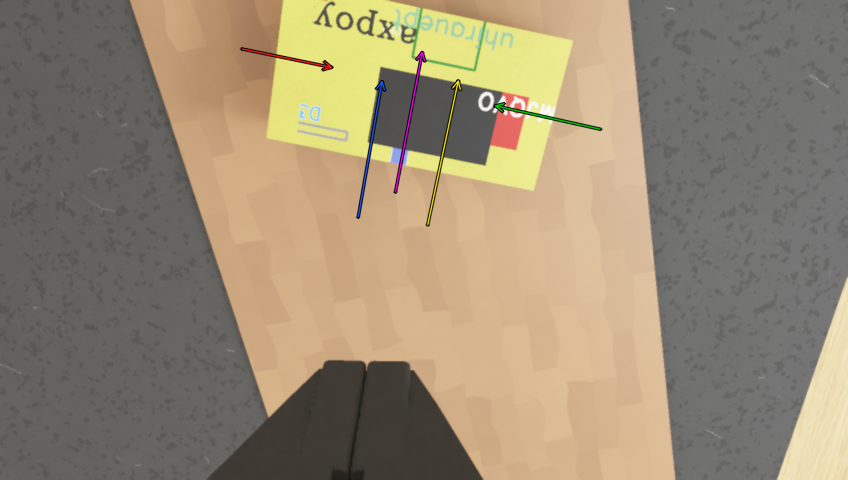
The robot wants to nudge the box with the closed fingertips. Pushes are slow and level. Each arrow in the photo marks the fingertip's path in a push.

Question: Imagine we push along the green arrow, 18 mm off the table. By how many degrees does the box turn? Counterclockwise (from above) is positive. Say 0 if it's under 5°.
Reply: 0
